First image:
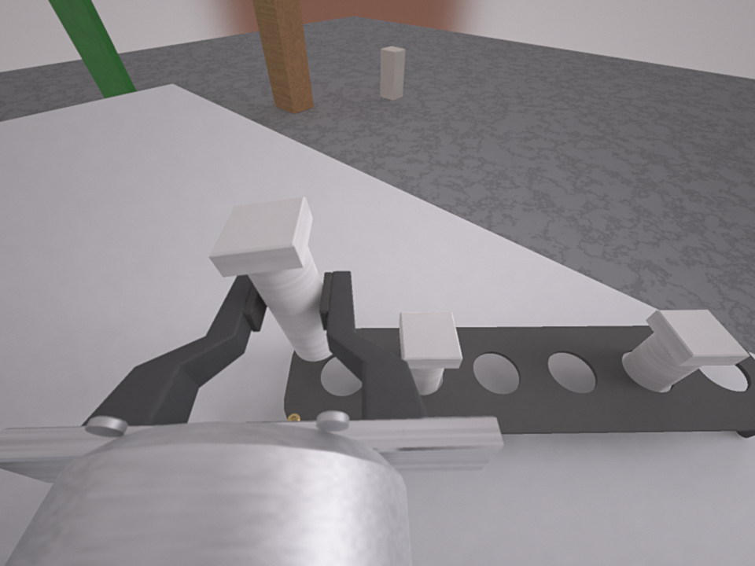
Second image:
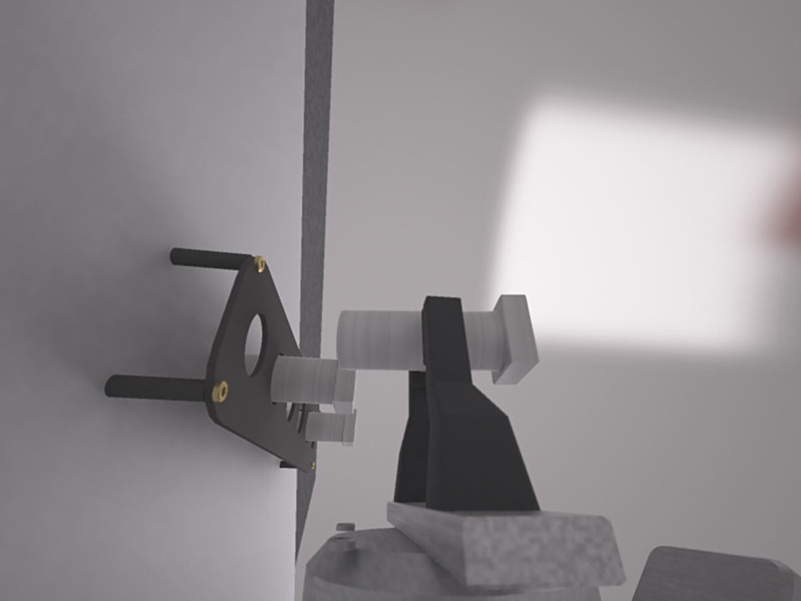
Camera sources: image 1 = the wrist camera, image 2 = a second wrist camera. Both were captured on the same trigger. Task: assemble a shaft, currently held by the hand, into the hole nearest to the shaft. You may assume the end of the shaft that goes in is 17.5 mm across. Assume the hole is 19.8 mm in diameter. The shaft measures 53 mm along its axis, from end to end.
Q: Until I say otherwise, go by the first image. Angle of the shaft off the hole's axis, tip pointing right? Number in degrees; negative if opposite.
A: 7.3
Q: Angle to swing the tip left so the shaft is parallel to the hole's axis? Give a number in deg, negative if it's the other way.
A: 7.3
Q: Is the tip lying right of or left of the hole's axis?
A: Left
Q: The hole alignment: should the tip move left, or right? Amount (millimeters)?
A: Right, 7.2 mm
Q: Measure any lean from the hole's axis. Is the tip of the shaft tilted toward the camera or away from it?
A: toward
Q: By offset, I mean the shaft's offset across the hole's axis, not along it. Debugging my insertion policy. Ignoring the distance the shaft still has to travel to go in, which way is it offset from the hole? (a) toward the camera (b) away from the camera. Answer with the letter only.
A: b
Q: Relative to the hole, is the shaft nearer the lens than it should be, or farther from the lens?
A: Farther
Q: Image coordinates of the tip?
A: (317, 339)
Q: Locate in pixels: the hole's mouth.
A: (343, 373)
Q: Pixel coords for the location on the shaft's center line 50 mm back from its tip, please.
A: (264, 231)
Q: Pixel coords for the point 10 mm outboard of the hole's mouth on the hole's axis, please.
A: (341, 361)
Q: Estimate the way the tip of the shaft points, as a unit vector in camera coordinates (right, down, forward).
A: [0.13, 0.67, 0.73]
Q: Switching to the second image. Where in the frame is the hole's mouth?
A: (257, 345)
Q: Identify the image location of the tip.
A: (342, 339)
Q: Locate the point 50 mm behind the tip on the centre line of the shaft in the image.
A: (513, 341)
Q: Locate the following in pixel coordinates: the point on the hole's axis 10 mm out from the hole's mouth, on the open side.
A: (290, 347)
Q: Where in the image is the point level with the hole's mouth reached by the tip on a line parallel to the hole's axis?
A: (251, 333)
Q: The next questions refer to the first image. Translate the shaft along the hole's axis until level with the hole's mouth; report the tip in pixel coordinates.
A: (326, 372)
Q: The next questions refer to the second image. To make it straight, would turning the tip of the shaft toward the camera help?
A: Yes
